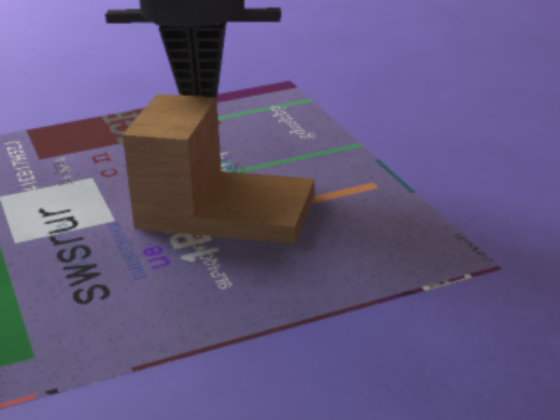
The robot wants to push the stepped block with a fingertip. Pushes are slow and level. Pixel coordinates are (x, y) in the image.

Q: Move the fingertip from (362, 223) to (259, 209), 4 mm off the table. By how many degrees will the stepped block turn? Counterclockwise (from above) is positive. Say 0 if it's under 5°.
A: 0
